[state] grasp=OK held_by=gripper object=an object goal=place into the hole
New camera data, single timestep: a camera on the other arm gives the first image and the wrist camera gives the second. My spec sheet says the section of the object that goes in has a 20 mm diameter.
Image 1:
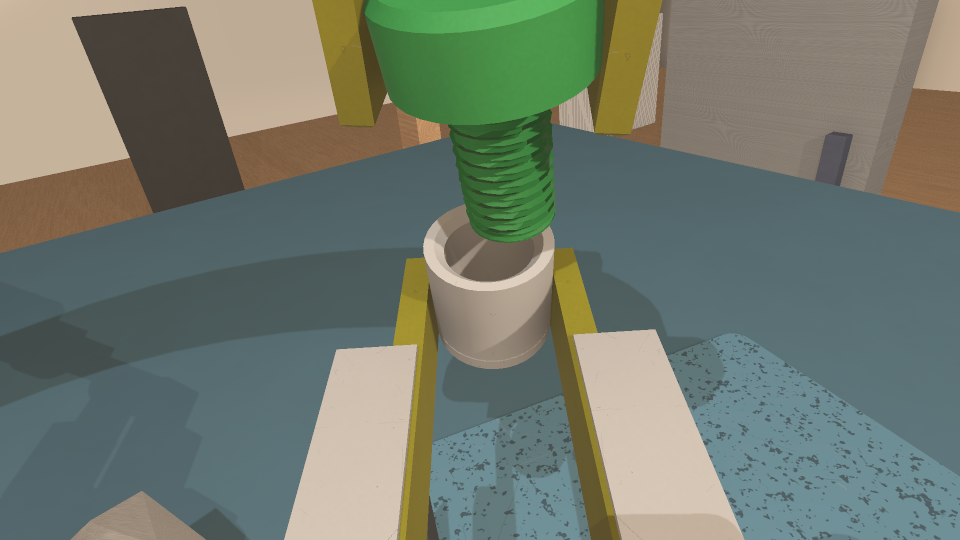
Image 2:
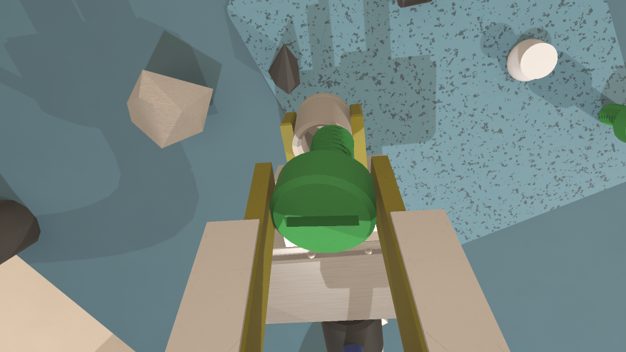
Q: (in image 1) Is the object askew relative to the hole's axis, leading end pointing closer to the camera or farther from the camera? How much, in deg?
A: 0 degrees
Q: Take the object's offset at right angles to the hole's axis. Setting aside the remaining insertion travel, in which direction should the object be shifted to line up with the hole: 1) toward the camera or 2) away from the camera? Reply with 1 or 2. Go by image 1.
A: 1
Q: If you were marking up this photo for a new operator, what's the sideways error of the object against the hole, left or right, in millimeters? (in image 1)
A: Right, 5.5 mm
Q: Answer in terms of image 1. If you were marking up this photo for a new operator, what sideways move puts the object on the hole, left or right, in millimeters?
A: Left, 5.5 mm
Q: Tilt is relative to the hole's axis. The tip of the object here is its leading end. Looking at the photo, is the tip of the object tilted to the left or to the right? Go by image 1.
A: To the right.
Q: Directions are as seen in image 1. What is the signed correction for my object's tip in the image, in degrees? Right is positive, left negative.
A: -5°
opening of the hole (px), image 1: [488, 241]
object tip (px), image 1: [512, 214]
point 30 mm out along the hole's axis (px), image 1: [480, 121]
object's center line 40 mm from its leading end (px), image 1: [488, 34]
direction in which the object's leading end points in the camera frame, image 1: [0.14, 0.68, 0.72]
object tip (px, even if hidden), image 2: [333, 142]
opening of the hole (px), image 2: [322, 146]
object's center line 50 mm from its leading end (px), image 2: [321, 220]
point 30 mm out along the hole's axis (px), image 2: [320, 186]
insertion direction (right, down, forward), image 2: [0.04, -0.62, 0.79]
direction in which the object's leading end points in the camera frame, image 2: [0.13, -0.62, 0.78]
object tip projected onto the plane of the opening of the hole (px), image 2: [333, 138]
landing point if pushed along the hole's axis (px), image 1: [512, 227]
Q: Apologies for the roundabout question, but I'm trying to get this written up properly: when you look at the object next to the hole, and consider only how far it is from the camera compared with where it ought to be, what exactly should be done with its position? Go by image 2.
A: Move it farther from the camera
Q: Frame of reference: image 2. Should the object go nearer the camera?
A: No
